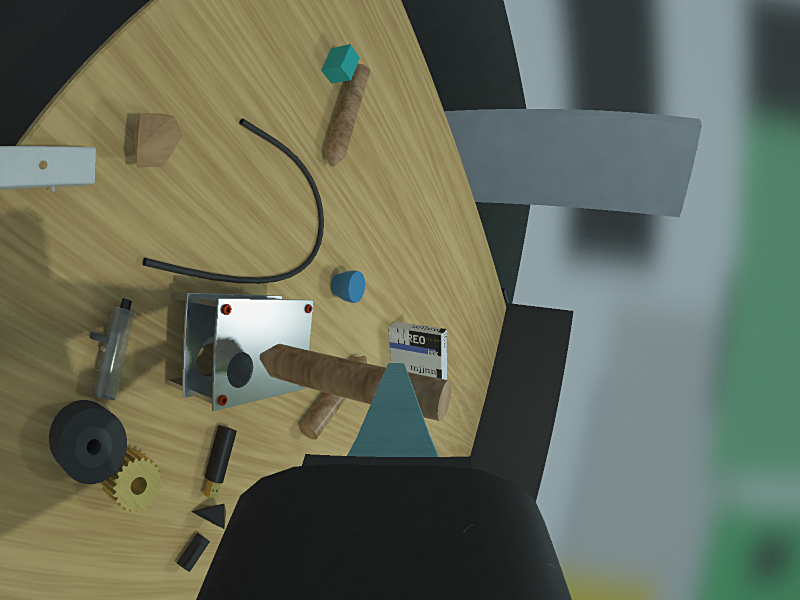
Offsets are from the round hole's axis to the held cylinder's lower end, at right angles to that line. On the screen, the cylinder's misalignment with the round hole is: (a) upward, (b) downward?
(a) upward

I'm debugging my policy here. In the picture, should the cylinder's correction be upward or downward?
Downward

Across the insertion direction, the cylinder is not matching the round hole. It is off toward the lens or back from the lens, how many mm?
Back from the lens, 5.1 mm.

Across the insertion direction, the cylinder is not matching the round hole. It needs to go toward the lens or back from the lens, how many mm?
Toward the lens, 5.1 mm.

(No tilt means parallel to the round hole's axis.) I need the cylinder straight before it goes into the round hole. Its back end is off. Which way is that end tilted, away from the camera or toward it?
Away from the camera.

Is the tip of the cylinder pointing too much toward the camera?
Yes
